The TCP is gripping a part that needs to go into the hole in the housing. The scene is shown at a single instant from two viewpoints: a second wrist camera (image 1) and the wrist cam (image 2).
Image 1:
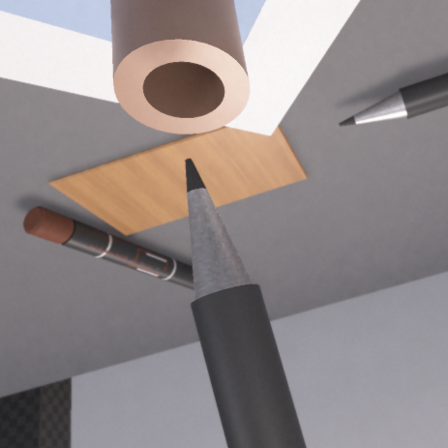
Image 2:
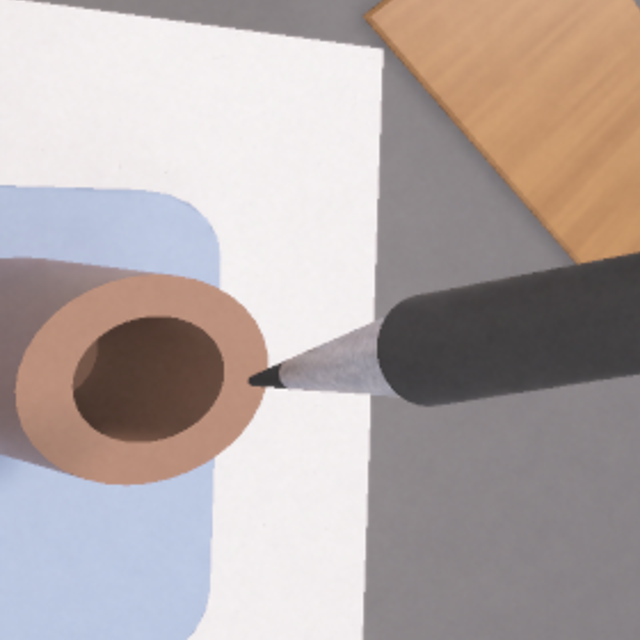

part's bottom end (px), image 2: [253, 380]
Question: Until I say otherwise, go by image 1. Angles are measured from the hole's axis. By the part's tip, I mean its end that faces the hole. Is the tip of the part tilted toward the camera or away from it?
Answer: toward
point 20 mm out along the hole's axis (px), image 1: [195, 186]
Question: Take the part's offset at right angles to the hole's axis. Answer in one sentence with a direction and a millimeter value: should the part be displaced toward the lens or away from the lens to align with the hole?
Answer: It should be displaced 3.7 mm toward the lens.
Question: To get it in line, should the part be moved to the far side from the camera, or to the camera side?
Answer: To the camera side, 3.7 mm.
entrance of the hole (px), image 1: [185, 91]
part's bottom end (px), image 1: [188, 159]
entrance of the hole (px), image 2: [151, 379]
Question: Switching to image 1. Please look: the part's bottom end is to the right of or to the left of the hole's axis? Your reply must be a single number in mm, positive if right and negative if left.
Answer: -0.7
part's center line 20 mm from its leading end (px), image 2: [398, 355]
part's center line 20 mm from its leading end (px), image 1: [219, 271]
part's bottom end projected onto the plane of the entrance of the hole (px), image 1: [182, 107]
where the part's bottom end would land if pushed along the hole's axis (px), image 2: [193, 369]
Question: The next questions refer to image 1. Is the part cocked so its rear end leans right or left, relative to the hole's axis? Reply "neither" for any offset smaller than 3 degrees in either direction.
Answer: right
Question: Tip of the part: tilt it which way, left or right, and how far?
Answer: 8.1° to the right
